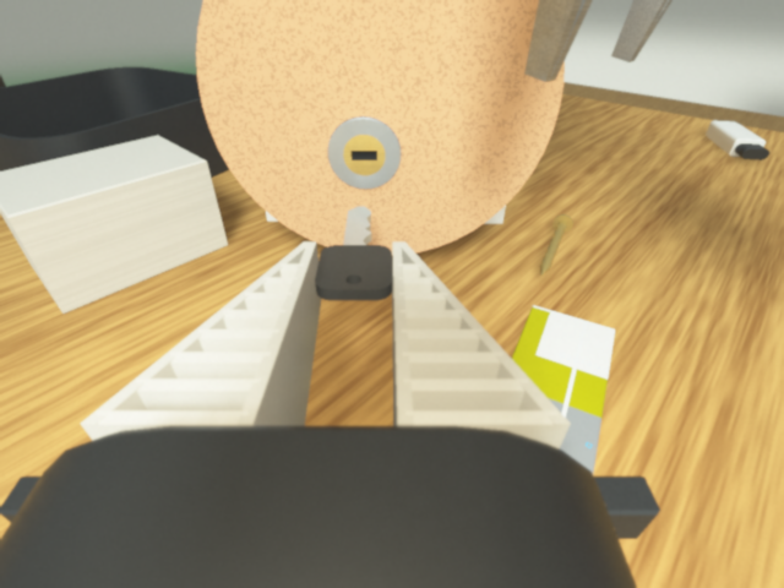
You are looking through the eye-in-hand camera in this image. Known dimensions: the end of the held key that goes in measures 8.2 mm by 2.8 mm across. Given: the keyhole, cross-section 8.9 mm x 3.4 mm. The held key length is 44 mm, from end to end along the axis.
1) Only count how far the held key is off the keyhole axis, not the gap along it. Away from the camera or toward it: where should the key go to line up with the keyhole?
Toward it
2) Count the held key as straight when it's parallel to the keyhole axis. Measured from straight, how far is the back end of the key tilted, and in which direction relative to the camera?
2°, away from the camera
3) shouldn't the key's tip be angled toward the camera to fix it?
no
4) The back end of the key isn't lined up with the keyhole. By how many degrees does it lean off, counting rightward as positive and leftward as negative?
+2°
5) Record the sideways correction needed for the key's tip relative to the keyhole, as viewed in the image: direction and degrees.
Right, 2°
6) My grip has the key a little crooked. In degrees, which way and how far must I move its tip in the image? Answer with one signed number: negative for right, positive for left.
-2°
